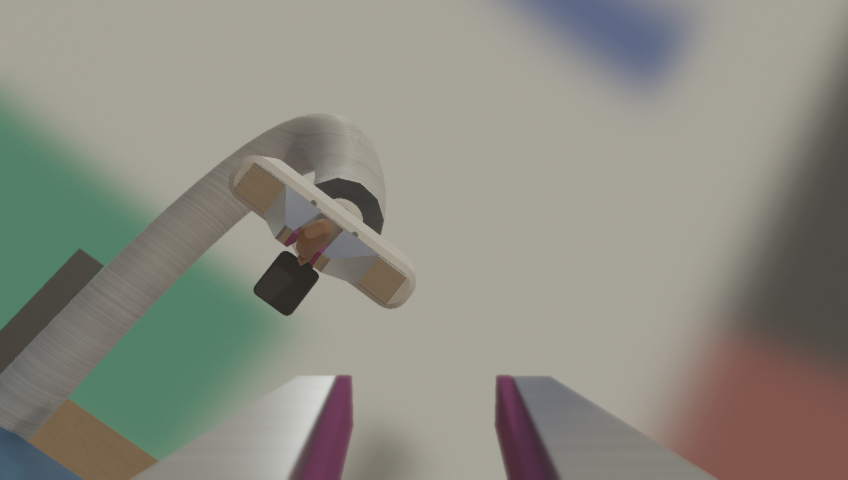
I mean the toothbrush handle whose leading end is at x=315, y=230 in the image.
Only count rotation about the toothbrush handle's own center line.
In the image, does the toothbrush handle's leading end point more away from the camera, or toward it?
toward
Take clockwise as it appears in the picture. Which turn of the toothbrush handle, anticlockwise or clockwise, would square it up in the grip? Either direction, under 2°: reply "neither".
anticlockwise
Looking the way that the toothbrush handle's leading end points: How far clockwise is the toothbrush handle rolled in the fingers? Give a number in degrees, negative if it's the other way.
-25.7
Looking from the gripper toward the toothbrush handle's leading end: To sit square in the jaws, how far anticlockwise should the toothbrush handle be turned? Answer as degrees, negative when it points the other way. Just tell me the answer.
-25.7
